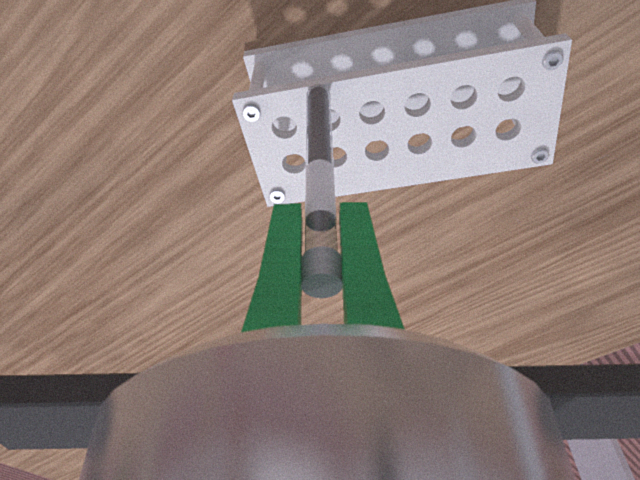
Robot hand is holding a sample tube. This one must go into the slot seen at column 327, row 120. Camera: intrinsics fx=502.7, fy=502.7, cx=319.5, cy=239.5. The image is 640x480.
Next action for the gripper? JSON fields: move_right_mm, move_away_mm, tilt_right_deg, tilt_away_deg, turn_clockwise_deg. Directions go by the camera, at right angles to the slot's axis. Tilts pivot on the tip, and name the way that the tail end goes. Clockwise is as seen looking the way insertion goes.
{"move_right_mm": 3.1, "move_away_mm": 11.5, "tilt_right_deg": 0, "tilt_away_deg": -5, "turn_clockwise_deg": 0}

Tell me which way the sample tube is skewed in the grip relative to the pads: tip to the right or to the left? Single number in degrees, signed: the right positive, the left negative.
0
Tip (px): x=318, y=93
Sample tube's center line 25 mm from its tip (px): x=319, y=138
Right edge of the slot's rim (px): x=340, y=120
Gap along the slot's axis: 2 mm
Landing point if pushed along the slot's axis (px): x=318, y=90
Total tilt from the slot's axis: 5 deg
